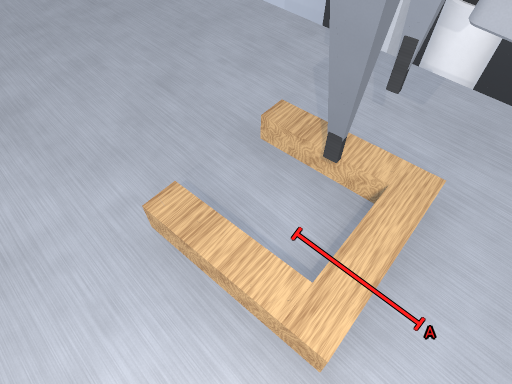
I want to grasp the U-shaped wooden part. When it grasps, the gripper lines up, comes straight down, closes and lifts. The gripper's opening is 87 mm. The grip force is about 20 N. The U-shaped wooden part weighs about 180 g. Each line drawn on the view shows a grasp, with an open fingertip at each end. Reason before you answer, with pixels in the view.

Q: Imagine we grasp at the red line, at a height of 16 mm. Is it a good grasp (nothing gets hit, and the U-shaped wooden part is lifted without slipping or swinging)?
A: Open fingertips: (296, 233) and (419, 323)
Way in: clear.
The fingers overlap it by 10 mm from their tips.
Width at the pads: 29 mm
Once gripped, the pads press on it head-on.
Weight: about 180 g
Center of mass: (313, 214), 50 mm horizontally from the middle of where it's gripped
The pads can hold that.
Answer: Yes.
